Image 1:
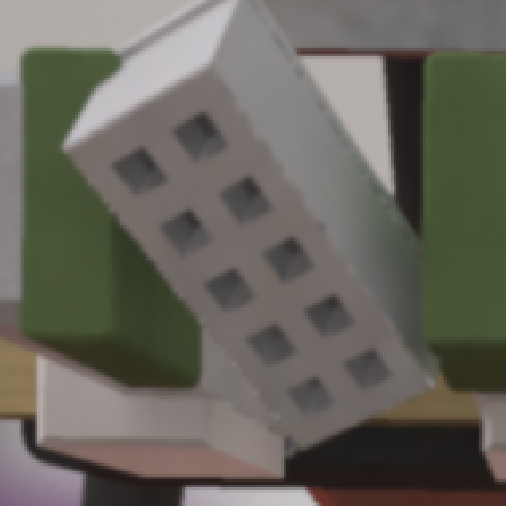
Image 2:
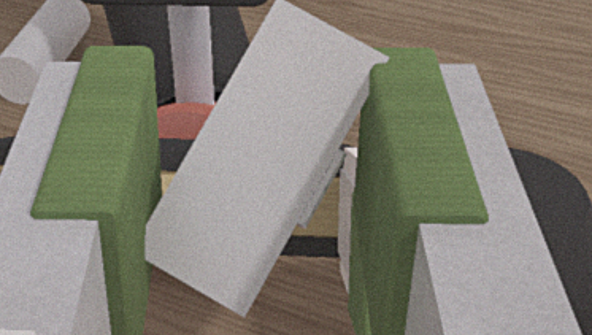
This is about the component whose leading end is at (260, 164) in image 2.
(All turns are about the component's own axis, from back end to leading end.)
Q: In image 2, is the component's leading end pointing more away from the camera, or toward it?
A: Away
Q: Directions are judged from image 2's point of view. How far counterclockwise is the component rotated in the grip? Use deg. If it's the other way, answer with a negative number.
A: -29
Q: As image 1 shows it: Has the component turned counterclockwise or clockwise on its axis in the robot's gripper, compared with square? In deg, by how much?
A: Counterclockwise, 29 degrees
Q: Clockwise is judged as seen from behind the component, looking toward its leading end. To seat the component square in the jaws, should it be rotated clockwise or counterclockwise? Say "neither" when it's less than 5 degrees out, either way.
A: Counterclockwise
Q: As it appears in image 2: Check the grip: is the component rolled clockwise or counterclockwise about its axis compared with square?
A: Clockwise
